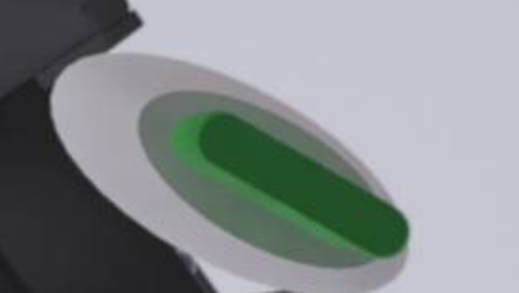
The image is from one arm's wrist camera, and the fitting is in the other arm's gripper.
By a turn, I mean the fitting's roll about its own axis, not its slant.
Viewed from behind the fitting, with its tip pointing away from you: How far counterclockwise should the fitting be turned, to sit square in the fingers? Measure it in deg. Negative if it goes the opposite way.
25
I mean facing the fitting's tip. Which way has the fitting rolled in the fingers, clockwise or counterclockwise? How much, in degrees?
counterclockwise, 25°
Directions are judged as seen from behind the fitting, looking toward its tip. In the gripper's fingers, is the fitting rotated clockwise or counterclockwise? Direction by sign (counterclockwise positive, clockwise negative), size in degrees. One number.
-25
